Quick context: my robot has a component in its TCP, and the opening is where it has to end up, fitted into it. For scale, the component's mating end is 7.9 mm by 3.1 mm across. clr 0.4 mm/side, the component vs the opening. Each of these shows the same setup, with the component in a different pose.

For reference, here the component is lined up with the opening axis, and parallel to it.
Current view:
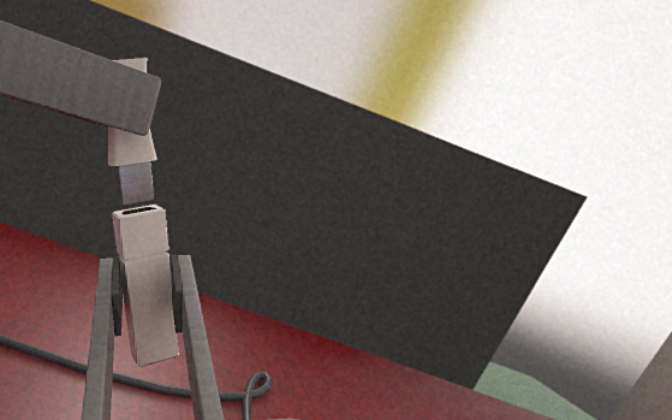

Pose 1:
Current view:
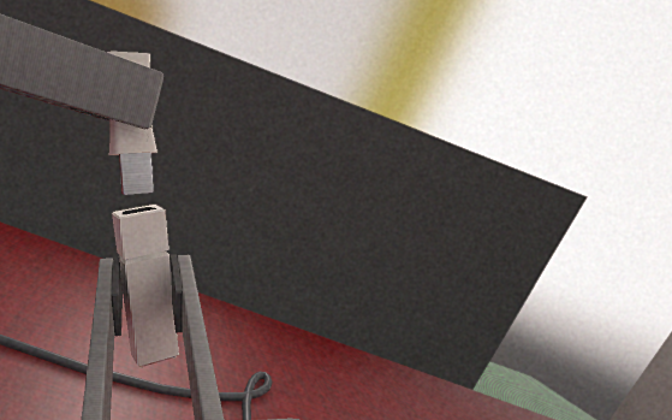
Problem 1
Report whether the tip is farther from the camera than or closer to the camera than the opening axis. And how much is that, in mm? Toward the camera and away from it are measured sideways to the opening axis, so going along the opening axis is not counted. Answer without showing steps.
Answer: 0 mm

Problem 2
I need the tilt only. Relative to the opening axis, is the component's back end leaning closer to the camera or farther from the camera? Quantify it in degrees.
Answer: 10 degrees farther

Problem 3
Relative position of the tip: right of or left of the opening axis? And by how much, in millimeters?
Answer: 0 mm

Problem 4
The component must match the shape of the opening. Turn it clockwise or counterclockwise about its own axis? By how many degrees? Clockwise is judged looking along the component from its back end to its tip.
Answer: 7 degrees clockwise
